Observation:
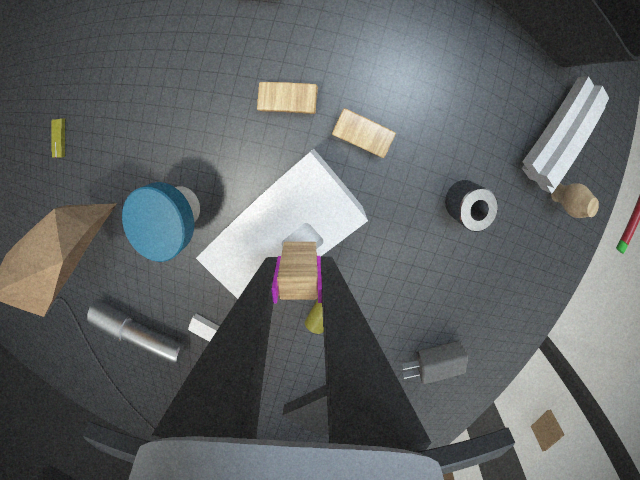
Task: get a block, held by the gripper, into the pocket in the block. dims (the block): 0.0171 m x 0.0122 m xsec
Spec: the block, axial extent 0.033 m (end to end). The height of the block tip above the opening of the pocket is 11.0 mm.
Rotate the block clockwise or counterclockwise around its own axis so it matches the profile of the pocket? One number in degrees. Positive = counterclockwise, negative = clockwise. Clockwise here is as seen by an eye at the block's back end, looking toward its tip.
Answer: +40
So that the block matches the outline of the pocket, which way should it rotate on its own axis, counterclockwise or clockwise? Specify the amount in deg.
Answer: Counterclockwise, 40°
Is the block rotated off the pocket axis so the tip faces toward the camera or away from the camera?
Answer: Toward
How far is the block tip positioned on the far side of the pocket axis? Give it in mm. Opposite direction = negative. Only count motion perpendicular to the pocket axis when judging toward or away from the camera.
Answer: +0.4
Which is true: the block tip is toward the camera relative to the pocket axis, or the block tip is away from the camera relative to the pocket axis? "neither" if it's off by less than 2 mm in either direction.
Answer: neither
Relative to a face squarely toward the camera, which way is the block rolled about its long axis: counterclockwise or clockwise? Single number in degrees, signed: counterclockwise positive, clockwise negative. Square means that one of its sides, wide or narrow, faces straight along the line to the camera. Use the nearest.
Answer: +5
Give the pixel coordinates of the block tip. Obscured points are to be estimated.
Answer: (300, 251)
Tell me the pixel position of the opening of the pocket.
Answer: (302, 242)
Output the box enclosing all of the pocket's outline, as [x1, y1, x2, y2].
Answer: [279, 220, 325, 262]
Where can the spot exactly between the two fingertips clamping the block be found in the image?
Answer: (299, 262)
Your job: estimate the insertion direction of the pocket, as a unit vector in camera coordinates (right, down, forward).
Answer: [0.04, -0.38, 0.92]
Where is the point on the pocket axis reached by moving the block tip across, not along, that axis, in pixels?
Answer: (300, 250)
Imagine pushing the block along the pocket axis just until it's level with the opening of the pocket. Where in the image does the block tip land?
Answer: (302, 243)
